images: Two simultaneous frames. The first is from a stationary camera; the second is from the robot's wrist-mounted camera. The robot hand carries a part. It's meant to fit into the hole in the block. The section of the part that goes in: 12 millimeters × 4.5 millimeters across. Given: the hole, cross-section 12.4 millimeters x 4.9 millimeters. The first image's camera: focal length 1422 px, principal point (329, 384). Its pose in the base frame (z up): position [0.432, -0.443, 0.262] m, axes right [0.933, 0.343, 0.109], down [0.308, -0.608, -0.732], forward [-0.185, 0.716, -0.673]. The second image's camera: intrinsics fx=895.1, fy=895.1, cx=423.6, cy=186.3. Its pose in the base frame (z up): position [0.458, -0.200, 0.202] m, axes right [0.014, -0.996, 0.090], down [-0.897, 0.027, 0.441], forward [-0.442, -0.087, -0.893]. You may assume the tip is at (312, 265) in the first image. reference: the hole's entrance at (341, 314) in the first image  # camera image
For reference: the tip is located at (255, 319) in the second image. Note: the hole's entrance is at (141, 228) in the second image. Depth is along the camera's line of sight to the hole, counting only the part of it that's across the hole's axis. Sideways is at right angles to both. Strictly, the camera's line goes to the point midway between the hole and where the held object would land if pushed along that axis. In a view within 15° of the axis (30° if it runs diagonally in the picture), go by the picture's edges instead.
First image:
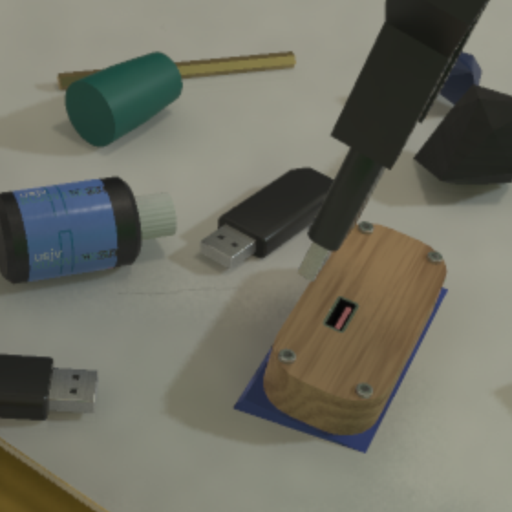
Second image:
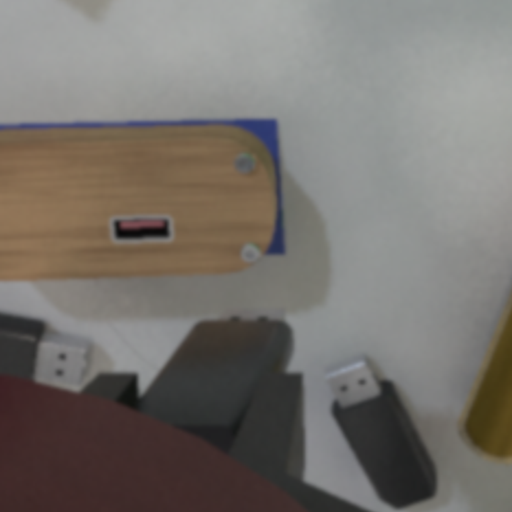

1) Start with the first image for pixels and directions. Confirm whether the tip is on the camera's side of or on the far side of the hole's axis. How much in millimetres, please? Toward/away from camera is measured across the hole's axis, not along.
Camera's side, 27.1 mm
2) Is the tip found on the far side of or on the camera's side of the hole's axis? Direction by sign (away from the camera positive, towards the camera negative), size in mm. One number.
-27.1
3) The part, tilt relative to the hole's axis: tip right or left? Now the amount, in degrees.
Left, 8.5°
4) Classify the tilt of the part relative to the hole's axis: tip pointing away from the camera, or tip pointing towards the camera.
Towards
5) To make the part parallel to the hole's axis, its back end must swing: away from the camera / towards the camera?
Towards
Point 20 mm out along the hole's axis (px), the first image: (359, 259)
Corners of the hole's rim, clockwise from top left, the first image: (340, 297), (356, 305), (341, 331), (324, 324)
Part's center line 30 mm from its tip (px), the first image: (362, 169)
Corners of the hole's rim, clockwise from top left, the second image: (113, 219), (168, 218), (170, 238), (115, 239)
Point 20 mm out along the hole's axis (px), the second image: (122, 263)
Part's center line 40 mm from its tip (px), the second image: (207, 405)
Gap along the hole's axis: 35.6 mm
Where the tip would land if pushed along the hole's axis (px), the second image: (268, 249)
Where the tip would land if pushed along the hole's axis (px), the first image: (281, 368)
